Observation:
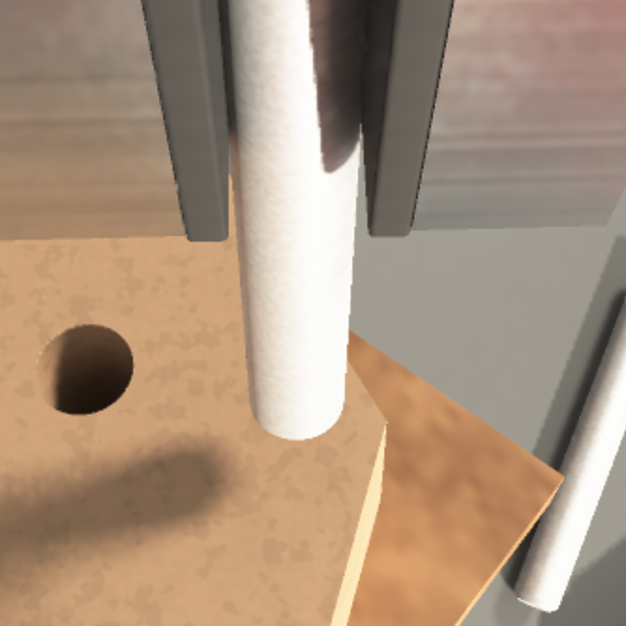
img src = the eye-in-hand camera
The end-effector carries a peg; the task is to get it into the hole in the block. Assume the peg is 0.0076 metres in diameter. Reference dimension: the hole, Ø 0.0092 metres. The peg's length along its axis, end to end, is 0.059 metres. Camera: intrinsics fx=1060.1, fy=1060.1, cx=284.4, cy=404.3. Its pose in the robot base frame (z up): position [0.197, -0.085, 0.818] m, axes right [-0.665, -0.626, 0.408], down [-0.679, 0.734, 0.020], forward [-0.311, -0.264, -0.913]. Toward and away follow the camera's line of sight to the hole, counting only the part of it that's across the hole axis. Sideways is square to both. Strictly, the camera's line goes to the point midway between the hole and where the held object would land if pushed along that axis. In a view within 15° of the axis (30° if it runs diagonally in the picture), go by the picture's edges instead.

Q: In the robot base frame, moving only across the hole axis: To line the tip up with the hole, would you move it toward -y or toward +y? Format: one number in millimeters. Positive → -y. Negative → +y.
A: -6.7
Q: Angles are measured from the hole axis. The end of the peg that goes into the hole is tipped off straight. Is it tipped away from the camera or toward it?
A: toward
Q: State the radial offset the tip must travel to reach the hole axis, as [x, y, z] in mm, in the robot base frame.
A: [16.3, 6.7, -11.8]
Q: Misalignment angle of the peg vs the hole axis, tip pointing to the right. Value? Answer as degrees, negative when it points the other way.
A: -5.6
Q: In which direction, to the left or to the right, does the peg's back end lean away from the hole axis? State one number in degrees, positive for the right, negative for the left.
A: +5.6
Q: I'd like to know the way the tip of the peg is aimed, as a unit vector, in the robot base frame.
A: [-0.63, 0.15, -0.76]
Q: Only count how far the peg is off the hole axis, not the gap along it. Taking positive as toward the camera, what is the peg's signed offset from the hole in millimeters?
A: +13.9 mm
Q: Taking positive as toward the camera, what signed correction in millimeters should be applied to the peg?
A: -13.9 mm
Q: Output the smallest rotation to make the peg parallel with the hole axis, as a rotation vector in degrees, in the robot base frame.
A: [-7, -4, 5]
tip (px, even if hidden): [296, 405]
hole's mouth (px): [83, 368]
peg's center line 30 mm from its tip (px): [294, 129]
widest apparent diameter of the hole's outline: 102 px
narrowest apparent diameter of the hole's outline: 89 px
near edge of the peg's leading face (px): [309, 433]
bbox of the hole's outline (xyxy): [34, 323, 133, 415]
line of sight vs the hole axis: 28.1°
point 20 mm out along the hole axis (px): [20, 257]
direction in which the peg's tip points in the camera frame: [0.01, 0.53, 0.85]
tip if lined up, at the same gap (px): [62, 330]
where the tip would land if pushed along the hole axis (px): [300, 439]
